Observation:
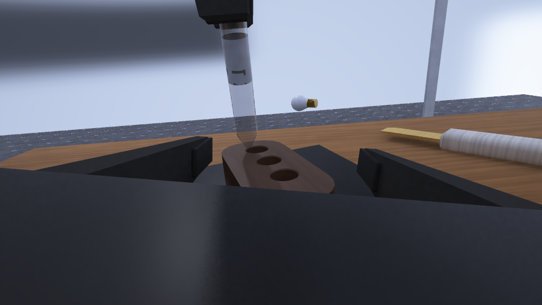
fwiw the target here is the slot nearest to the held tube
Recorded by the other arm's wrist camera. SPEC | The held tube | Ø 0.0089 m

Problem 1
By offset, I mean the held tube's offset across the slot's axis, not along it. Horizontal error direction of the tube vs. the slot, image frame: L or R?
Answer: L
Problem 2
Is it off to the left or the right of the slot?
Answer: left
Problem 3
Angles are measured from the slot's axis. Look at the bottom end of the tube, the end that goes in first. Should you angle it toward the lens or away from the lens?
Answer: toward
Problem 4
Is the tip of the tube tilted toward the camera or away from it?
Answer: away
